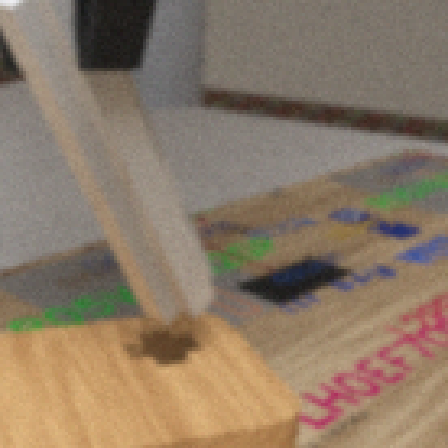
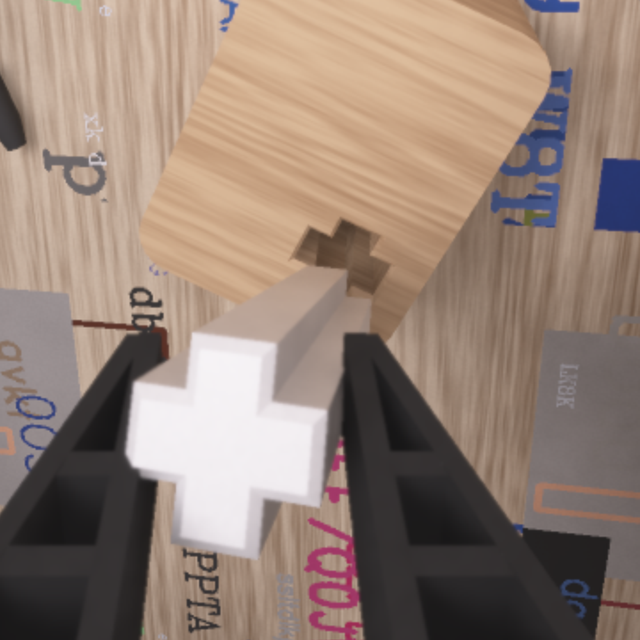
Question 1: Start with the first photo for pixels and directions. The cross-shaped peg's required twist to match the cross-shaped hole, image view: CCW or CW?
CW

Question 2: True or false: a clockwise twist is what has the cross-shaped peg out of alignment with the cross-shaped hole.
False

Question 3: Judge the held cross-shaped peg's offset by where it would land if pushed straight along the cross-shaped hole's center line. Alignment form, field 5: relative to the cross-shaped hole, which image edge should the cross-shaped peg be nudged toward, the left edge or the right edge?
Left edge

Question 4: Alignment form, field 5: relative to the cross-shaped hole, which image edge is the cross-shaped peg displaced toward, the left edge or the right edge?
Right edge

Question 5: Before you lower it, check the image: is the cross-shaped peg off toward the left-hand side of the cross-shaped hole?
No

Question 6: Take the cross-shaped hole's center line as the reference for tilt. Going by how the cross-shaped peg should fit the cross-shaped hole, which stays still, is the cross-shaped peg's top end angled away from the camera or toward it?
The top end is angled 24 degrees toward the camera.

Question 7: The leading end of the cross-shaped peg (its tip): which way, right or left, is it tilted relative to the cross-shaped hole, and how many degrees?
Right, 19°
